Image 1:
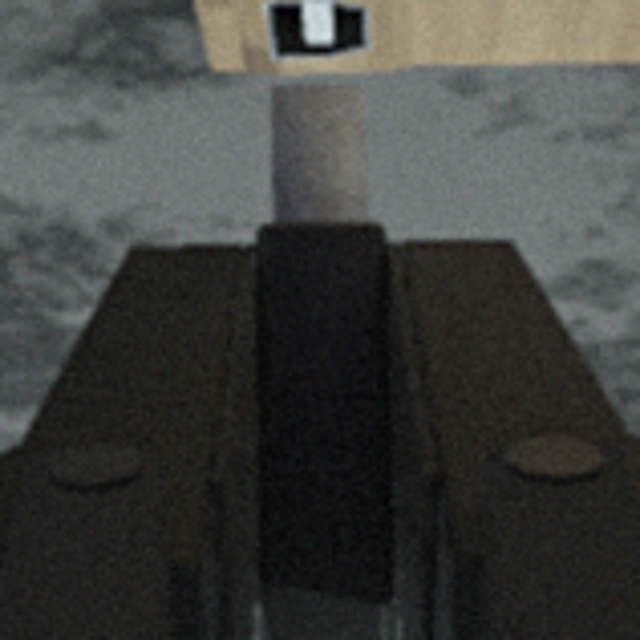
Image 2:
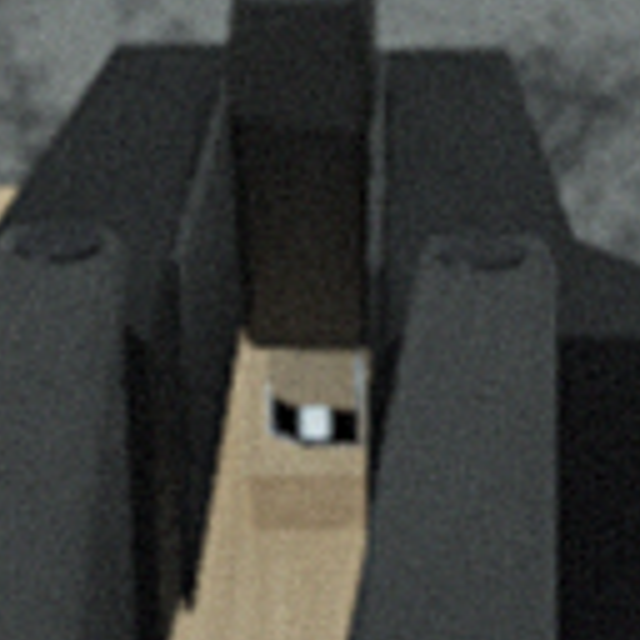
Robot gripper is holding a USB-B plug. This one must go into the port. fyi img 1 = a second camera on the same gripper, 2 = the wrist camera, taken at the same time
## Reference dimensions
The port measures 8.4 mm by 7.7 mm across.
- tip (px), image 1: (318, 100)
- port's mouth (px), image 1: (318, 29)
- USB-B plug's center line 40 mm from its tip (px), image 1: (327, 601)
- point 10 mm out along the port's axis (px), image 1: (318, 134)
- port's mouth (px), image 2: (314, 400)
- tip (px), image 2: (314, 369)
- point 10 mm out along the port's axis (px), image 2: (313, 354)
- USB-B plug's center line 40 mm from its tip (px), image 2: (303, 52)
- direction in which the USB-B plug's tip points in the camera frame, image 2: [-0.02, 0.61, 0.79]
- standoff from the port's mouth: 7 mm
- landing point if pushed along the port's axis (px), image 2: (314, 400)
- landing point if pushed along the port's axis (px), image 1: (317, 29)
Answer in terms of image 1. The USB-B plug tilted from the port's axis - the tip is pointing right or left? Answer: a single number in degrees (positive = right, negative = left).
-0.9
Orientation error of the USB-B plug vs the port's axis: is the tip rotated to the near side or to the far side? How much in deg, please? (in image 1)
near side, 9.7°
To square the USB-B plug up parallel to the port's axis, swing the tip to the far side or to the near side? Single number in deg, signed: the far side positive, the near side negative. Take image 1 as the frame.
9.7
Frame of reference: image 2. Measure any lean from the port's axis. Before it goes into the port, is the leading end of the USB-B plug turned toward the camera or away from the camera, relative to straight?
toward
